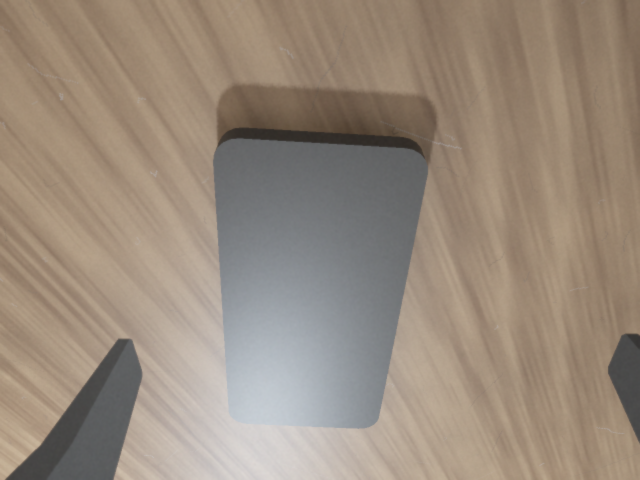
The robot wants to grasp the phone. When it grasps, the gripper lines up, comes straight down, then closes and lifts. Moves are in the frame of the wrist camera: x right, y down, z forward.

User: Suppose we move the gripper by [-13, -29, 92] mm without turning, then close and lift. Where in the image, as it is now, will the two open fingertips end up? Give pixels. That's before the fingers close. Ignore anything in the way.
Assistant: [184, 234] and [455, 230]

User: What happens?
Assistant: It's held firmly, and lifts cleanly.

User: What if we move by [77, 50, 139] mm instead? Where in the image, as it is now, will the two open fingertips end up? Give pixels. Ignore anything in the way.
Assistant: [389, 394] and [612, 393]

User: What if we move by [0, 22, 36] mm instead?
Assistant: [178, 402] and [547, 399]

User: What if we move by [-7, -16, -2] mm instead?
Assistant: [104, 285] and [587, 280]

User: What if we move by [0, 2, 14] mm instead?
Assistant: [156, 349] and [583, 345]

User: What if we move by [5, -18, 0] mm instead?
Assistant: [156, 276] and [634, 270]

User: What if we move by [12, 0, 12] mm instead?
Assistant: [201, 345] and [637, 341]
